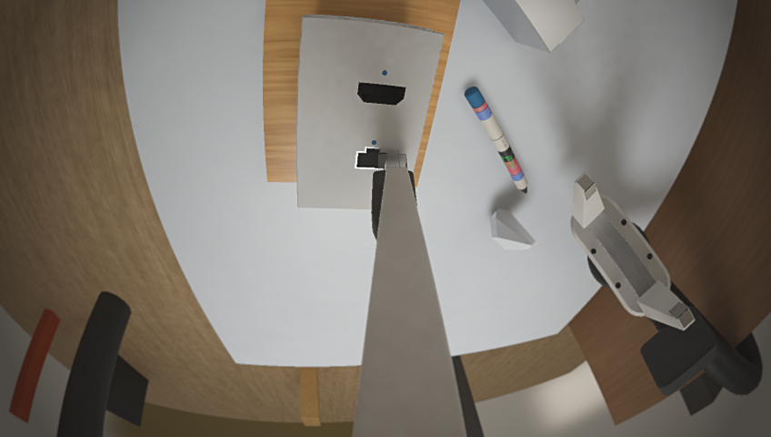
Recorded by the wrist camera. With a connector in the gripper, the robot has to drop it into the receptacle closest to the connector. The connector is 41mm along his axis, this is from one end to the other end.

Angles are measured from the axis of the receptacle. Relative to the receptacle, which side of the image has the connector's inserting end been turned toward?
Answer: Right
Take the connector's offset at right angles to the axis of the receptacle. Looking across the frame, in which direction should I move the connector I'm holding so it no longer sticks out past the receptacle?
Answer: To the left.
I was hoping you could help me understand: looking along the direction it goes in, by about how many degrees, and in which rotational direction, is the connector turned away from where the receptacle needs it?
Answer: 10° counterclockwise
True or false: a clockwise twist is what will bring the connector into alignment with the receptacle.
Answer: True
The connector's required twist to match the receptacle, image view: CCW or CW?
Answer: CW
